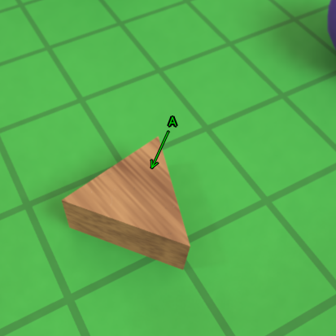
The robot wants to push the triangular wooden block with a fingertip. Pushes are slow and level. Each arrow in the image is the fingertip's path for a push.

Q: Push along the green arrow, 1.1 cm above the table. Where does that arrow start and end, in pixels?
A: From (168, 131) to (151, 167)

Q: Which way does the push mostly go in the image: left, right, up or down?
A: down

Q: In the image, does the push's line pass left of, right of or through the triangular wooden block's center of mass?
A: Through it

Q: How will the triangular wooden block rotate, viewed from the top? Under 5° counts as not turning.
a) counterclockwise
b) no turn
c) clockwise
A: b
